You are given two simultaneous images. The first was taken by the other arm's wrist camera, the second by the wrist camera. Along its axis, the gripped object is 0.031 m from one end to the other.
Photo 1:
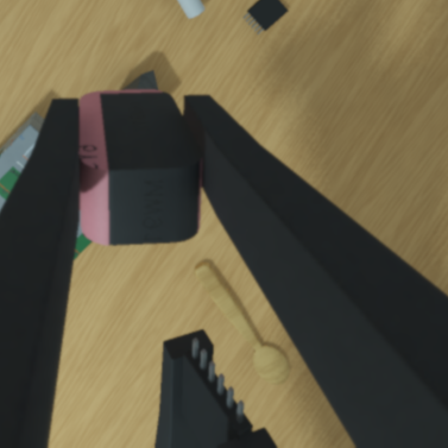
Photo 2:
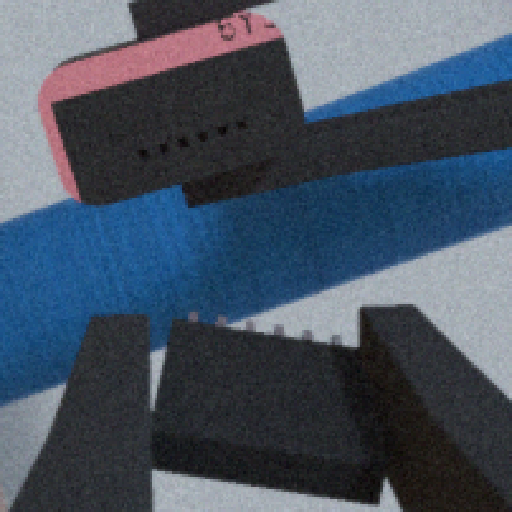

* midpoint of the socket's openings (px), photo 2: [192, 140]
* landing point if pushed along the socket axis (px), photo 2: [229, 223]
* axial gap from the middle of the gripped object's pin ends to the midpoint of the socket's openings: 50.7 mm
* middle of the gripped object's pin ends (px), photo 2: [264, 327]
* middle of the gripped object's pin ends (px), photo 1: [217, 369]
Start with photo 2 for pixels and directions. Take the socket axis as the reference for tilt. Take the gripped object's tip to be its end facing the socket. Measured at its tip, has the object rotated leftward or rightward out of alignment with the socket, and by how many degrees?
Rightward, 7°
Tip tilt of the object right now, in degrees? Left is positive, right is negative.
-7°
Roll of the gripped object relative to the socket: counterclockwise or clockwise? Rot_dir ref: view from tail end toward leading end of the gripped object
clockwise
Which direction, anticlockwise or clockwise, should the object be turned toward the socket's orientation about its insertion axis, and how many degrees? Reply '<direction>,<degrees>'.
anticlockwise,24
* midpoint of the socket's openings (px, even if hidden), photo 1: [157, 187]
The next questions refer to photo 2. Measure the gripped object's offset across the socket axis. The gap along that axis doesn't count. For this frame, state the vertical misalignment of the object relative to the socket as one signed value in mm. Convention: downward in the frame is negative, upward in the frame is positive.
-14.5 mm
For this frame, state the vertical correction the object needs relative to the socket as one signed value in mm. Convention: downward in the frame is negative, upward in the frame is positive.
+14.5 mm
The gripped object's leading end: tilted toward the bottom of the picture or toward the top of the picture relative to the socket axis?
up
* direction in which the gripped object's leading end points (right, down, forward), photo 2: [0.05, -0.23, 0.97]
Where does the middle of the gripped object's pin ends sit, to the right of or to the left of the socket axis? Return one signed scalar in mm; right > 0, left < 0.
6.3
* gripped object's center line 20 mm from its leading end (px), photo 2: [264, 408]
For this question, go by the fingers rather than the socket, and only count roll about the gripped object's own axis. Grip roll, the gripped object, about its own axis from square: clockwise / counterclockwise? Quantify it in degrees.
clockwise, 9 deg
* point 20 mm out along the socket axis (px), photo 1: [156, 261]
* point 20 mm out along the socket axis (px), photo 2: [198, 162]
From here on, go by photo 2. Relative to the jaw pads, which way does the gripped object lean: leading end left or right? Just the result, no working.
right
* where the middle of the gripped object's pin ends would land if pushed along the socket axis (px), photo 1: [225, 190]
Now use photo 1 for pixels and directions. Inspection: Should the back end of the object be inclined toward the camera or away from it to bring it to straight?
The back end should be inclined 8° toward the camera.
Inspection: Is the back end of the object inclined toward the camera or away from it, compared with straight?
The back end is inclined 8° away from the camera.
